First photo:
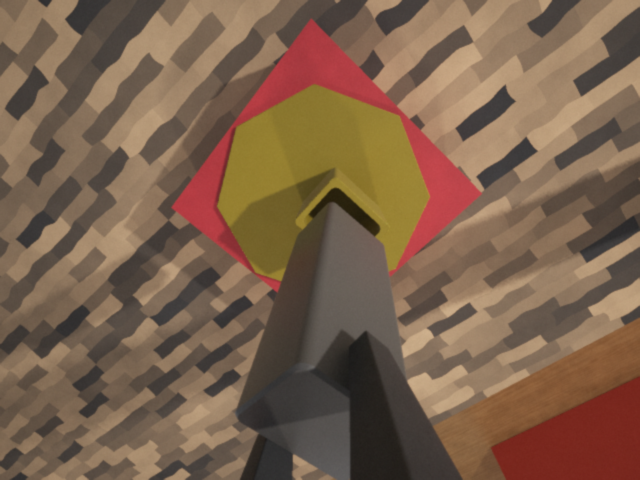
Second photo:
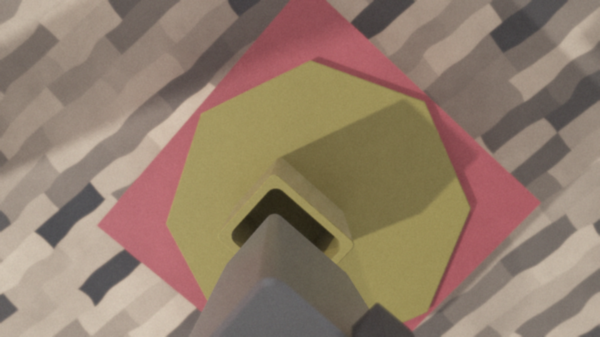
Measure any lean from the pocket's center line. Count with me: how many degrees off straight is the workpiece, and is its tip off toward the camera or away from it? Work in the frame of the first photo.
8 degrees, toward the camera.

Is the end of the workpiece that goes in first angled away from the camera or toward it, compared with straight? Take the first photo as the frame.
toward

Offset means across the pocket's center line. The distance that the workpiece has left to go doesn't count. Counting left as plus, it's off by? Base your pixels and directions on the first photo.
1.3 mm

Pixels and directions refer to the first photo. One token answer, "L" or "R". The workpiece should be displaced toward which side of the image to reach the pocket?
R

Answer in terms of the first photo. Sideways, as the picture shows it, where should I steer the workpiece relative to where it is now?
Further right

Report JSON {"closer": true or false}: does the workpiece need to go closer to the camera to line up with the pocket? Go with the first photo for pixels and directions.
{"closer": false}

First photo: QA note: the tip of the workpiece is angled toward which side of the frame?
Right
